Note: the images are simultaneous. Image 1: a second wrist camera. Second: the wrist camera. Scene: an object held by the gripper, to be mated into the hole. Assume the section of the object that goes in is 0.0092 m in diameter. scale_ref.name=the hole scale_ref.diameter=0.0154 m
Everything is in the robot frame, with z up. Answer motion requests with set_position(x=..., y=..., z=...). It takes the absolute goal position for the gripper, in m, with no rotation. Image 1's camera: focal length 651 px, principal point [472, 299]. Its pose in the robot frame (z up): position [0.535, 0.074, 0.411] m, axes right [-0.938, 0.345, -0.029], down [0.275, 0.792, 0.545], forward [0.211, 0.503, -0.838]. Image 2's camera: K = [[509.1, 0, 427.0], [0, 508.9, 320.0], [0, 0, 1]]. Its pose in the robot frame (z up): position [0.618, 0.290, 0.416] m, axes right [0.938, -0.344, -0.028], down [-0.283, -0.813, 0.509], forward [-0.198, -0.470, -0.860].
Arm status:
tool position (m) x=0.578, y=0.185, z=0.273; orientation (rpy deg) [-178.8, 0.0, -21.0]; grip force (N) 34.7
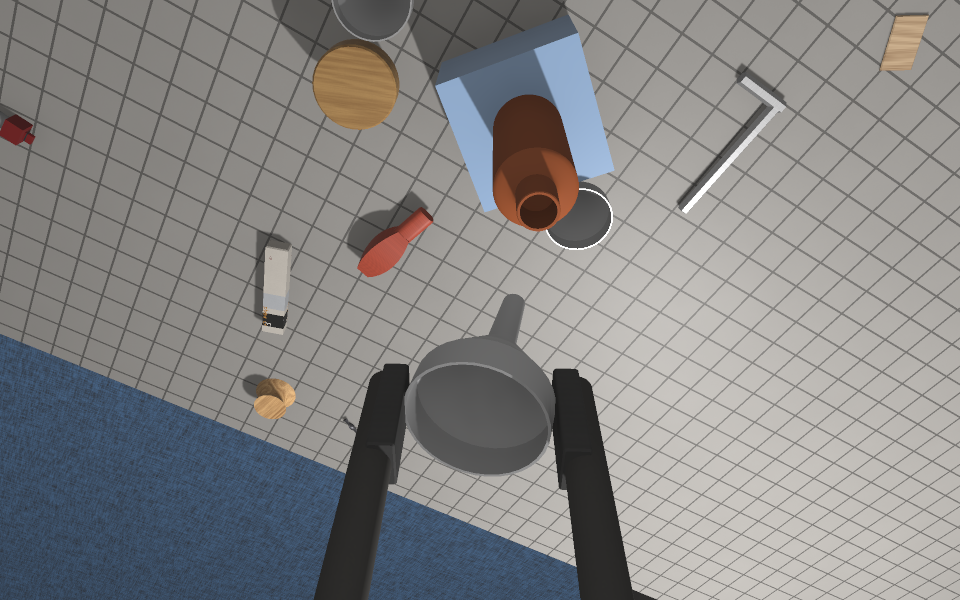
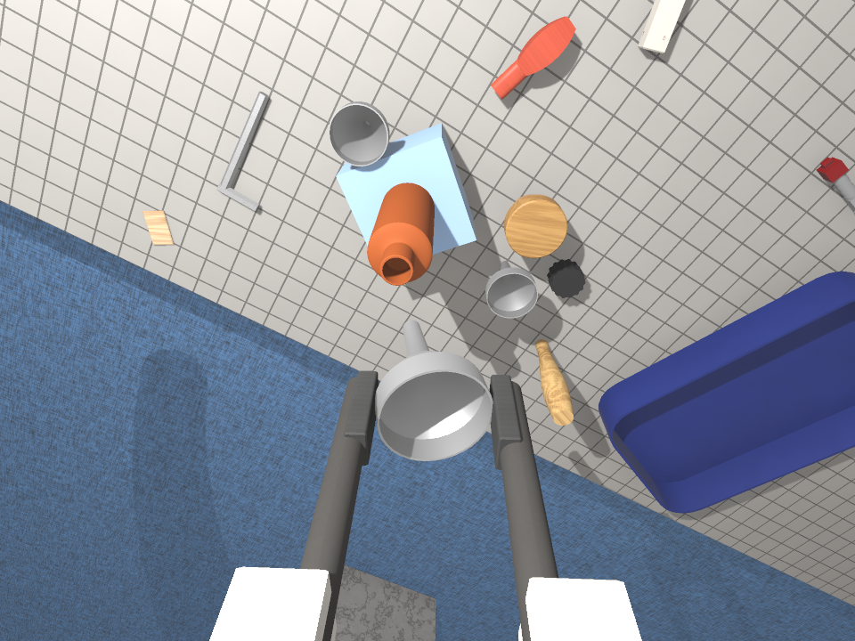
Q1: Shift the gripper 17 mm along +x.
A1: set_position(x=0.595, y=0.185, z=0.273)

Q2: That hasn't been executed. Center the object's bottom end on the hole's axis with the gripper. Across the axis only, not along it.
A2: set_position(x=0.566, y=0.186, z=0.273)
